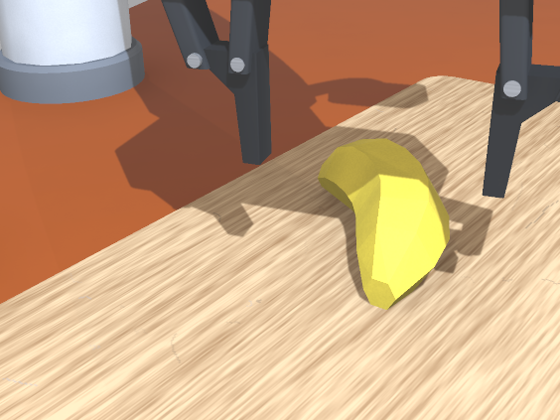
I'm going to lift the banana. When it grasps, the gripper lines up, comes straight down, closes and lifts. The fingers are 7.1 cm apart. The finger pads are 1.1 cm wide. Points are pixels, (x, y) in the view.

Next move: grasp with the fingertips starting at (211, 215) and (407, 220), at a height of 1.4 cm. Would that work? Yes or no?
No
